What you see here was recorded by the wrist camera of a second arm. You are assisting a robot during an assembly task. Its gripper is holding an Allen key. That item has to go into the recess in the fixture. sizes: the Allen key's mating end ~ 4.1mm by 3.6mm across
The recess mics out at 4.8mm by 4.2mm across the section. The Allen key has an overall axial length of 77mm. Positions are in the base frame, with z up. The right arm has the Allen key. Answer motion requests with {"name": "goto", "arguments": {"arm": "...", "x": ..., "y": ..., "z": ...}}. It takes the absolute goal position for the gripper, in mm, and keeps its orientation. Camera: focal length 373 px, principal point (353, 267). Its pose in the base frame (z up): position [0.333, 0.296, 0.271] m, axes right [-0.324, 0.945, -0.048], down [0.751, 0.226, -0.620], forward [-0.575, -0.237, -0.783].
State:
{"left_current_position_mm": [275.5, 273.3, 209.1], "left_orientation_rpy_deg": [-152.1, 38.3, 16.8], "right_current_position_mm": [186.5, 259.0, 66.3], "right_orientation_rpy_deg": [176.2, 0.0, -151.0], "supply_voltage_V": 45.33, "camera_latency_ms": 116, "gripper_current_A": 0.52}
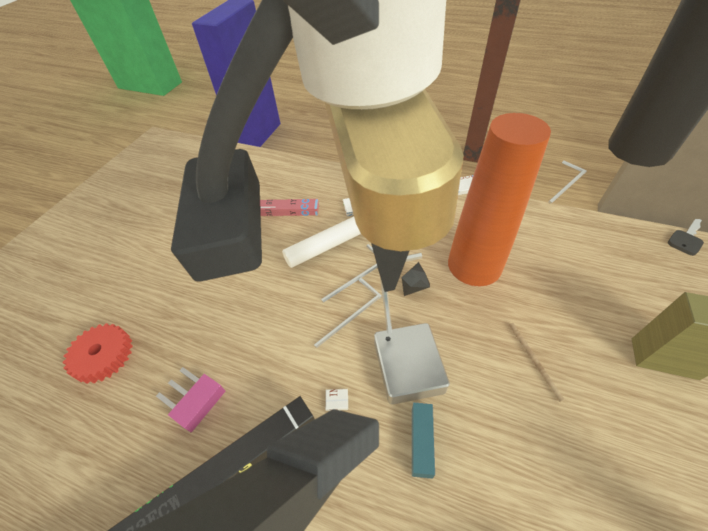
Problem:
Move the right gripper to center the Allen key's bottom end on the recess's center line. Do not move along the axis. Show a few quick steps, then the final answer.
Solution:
Now at [186.5, 259.0, 66.3]
Move by [0.8, -0.7, 0.0]
x: 186.5 + 0.8 = 187.3
y: 259.0 - 0.7 = 258.3
z: 66.3 + 0.0 = 66.3
Answer: {"name": "goto", "arguments": {"arm": "right", "x": 187.3, "y": 258.3, "z": 66.3}}
